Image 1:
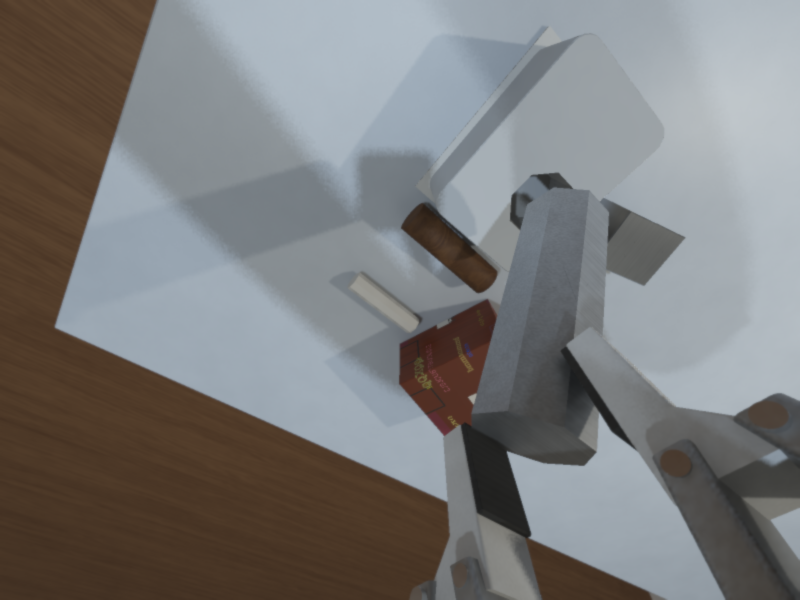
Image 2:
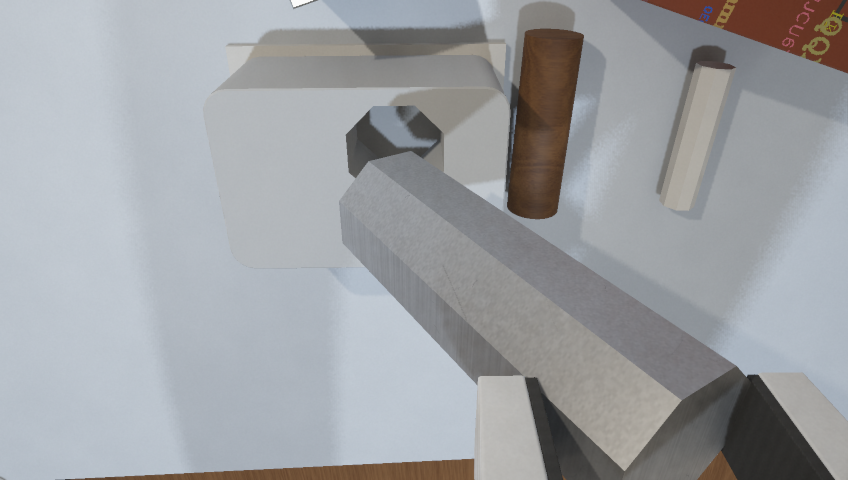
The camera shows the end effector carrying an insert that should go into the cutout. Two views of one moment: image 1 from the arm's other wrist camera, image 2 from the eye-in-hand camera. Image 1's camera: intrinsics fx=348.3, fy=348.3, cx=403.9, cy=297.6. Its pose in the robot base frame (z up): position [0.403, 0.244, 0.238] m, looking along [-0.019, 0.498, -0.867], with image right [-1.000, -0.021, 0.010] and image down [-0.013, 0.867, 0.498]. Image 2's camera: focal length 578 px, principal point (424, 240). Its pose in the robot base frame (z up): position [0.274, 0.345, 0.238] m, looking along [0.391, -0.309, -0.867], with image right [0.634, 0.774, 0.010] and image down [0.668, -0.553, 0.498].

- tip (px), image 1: (563, 220)
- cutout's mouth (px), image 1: (541, 205)
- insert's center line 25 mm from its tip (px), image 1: (557, 258)
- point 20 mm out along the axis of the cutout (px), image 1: (555, 216)
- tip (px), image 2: (391, 207)
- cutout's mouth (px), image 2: (395, 153)
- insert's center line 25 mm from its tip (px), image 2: (438, 246)
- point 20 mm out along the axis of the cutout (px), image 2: (393, 176)
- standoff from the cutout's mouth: 34 mm
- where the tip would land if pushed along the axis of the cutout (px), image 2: (395, 163)
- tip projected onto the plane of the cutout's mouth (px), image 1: (537, 201)
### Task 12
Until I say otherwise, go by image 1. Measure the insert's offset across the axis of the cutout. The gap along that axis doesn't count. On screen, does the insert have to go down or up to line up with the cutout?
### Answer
Down
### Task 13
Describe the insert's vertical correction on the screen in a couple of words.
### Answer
Move it down
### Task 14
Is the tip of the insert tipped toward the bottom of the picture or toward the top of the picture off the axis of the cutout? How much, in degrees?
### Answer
22° up
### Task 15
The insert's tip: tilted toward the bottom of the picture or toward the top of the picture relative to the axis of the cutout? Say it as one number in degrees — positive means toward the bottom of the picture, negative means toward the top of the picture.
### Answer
-22
